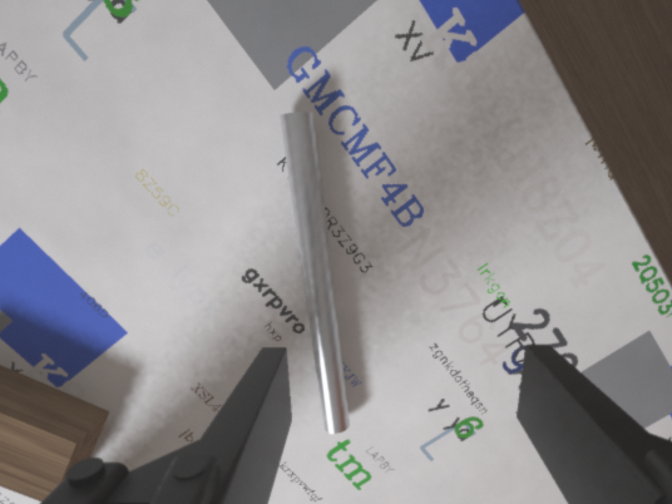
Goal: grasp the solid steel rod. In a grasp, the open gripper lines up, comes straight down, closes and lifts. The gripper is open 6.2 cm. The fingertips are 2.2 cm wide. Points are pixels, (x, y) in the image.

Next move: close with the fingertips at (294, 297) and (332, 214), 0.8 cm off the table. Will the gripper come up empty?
Yes
